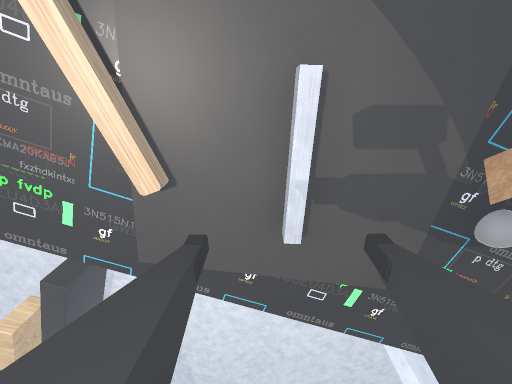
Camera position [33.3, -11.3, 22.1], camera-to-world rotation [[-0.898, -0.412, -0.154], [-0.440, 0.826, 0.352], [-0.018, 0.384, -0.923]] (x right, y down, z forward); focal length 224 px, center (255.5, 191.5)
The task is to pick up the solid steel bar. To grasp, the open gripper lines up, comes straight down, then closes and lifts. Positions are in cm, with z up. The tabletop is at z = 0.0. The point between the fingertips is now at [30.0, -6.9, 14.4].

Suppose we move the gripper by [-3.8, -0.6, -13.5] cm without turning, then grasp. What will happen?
It's held firmly, and lifts cleanly.

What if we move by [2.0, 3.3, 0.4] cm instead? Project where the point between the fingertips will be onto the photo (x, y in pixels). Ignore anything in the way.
[209, 288]

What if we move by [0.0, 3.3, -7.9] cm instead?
[254, 214]

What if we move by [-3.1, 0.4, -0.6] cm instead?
[338, 264]

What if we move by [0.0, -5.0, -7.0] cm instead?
[313, 115]
